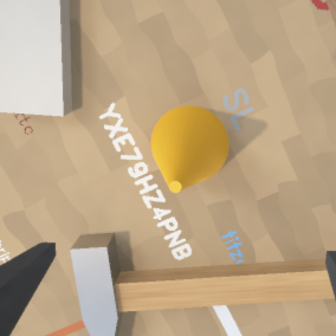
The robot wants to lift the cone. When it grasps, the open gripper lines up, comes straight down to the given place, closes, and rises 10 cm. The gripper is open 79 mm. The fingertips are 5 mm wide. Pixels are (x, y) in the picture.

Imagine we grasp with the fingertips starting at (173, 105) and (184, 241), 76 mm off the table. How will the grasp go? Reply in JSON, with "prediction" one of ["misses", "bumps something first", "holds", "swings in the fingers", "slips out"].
{"prediction": "holds"}
